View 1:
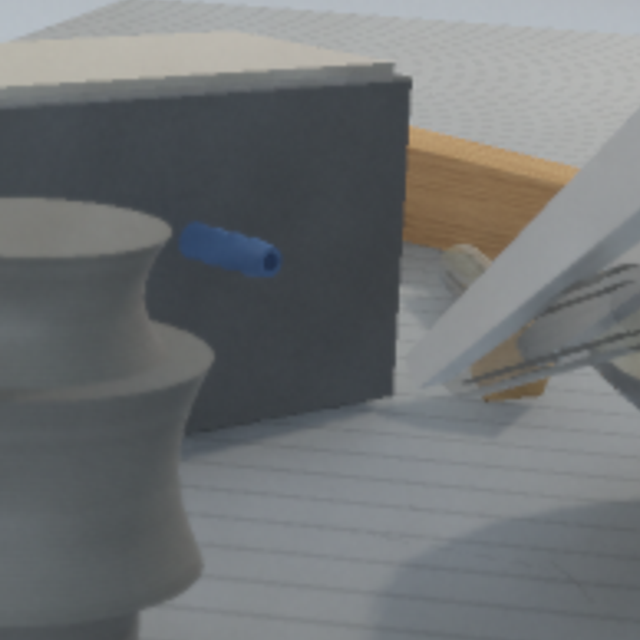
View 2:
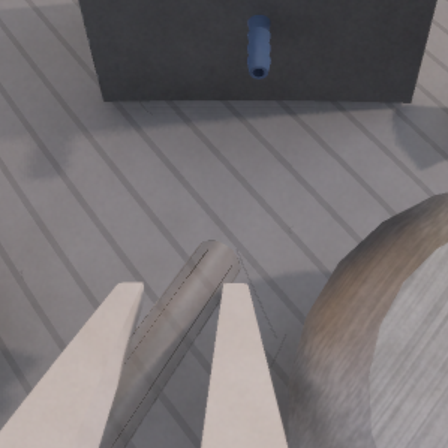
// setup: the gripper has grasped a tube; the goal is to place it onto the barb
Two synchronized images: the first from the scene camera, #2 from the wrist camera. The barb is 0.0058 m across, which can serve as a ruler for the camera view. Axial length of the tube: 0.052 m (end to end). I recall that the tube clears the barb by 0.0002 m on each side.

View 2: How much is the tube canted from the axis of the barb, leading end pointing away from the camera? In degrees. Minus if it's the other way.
22
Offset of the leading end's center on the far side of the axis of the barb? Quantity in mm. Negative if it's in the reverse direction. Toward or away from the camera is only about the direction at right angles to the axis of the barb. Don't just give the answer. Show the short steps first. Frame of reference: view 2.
View 2: leading end at (218, 259), barb at (258, 72)
View 1: leading end at (466, 360), barb at (270, 262)
Let g be the gap along the axis, d the offset away from view 2's camera, and s the offset to the right in view 2
s ≈ -7.8 mm
In view 2 it looks 37.9 mm out along the axis: 0.73 g + 0.69 d + 0.02 s = 37.9
In view 1 it looks 5.3 mm across the axis (down is positive): 0.96 d - 0.27 s = 5.3
Solving: g = 49.0 mm, d = 3.3 mm
Answer: 3.3
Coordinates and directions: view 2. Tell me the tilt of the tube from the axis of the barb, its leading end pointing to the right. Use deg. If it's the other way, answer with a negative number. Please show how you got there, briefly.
Leading end at (218, 259)
30 mm back along its center line: (149, 359)
If it were straight, that would be at (213, 401)
The difference has a component of 62.2 px to the left
At about 5.48 px/mm, that's 62.2 / 5.48 = 11.4 mm
Its tail end leans asin(11.4 / 30) = 22° that way, so its leading end points to the right
Answer: 22
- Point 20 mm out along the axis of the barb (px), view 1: (362, 288)
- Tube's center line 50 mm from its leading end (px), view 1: (628, 308)
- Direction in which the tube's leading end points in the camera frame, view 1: [-0.37, 0.20, 0.91]
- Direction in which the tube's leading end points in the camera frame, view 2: [0.36, -0.58, 0.73]
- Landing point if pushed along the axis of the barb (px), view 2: (225, 81)
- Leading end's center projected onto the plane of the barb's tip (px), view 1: (228, 288)
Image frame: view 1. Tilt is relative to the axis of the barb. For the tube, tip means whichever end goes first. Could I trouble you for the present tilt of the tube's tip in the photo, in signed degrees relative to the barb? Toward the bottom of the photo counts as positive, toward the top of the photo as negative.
+13°
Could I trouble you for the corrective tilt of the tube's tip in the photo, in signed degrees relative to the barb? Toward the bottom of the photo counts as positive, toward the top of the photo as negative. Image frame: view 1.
-13°
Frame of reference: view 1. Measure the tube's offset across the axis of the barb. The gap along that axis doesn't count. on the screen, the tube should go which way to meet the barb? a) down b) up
b
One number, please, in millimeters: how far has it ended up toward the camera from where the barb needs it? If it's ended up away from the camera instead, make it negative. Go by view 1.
+6.6 mm
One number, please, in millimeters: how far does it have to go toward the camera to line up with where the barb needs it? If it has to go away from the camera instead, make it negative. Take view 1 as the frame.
-6.6 mm
